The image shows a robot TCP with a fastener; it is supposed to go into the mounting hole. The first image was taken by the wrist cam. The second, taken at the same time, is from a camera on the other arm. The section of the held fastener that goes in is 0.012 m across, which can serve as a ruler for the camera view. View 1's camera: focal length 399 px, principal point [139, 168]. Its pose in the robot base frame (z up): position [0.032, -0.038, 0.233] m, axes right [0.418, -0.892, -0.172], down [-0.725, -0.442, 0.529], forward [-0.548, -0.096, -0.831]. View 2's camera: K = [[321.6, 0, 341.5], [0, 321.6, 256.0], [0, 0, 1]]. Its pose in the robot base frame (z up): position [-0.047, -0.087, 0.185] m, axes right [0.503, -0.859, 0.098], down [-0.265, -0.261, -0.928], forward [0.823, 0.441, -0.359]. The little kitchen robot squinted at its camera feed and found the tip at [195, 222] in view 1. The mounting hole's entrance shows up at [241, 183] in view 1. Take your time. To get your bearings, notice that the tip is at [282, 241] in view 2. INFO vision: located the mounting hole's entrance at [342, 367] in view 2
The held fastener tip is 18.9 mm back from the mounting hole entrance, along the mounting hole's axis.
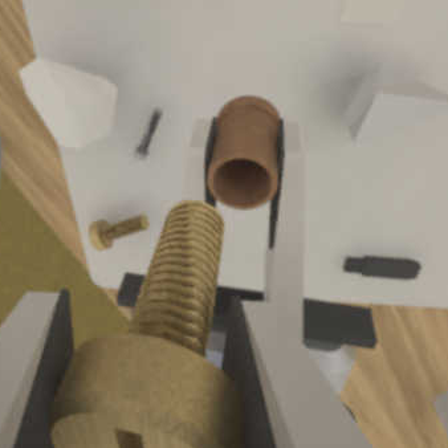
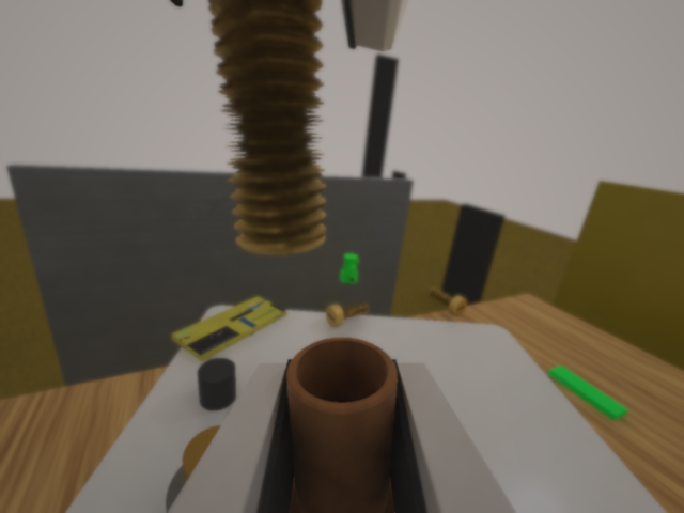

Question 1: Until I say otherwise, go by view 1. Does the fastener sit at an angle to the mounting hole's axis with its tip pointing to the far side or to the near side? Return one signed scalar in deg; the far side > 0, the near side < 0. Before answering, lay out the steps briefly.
If it were straight, the fastener would be seen about 40° from end-on
It's seen about 40° from end-on
Its rear end leans 40 - 40 = 0°
Answer: 0
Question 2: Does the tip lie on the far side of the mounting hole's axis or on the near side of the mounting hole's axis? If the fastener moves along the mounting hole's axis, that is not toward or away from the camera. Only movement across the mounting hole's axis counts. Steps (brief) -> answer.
View 1: tip at [195, 222], mounting hole at [241, 183]
View 2: tip at [282, 241], mounting hole at [342, 367]
Let g be the gap along the axis, d the offset away from view 1's camera, and s the offset to the right in view 1
s ≈ -8.2 mm
In view 1 it looks 8.8 mm out along the axis: 0.55 g + 0.83 d + 0.06 s = 8.8
In view 2 it looks 16.0 mm out along the axis: 0.77 g - 0.63 d - 0.08 s = 16.0
Solving: g = 18.9 mm, d = -1.3 mm
Answer: Near side
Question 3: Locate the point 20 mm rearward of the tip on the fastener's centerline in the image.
[176, 300]
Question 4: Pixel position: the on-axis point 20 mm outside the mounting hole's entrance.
[235, 239]
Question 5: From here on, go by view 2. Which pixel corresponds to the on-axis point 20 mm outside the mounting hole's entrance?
[342, 238]
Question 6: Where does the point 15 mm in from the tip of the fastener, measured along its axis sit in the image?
[274, 119]
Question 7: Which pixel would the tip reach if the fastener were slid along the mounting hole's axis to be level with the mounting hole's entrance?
[290, 357]
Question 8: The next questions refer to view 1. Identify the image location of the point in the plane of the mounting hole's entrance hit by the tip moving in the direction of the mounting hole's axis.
[207, 172]
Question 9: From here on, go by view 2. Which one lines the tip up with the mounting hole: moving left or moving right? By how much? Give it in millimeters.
7.7 mm right
